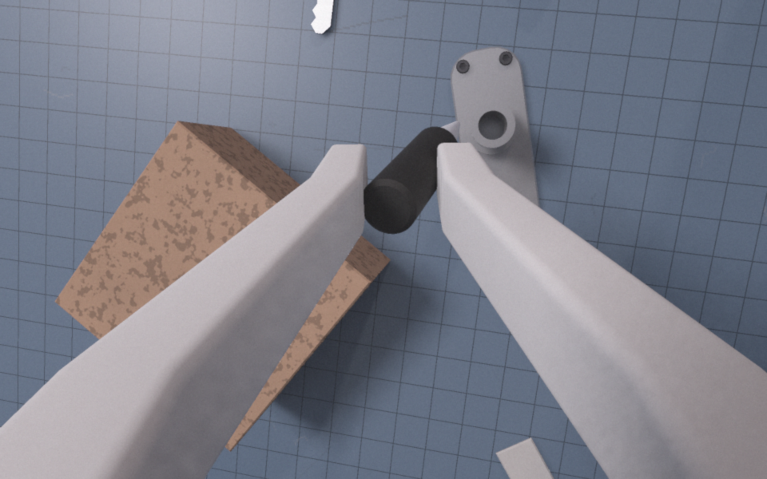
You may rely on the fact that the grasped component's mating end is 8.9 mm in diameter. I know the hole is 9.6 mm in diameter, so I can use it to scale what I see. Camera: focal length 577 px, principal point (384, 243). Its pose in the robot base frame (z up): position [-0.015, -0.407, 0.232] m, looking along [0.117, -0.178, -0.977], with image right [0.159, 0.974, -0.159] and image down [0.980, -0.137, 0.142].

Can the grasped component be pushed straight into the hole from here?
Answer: No. Tilt the grasped component's upper end 10 degrees right and 18 degrees up in the image, pivoting on its bottom. Move the grasped component 10 mm right and 2 mm up in the image. Then guide it straight in.
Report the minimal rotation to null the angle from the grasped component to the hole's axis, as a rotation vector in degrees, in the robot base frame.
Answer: [-13, -16, 0]
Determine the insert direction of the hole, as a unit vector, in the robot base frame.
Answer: [0.00, 0.00, -1.00]
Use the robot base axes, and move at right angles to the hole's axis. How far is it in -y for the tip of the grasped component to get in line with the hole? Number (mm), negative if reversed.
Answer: -11
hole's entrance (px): (492, 125)
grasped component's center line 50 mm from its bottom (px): (404, 187)
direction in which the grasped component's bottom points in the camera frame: [0.32, -0.44, 0.84]
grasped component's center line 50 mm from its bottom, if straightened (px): (448, 108)
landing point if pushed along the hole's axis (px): (460, 130)
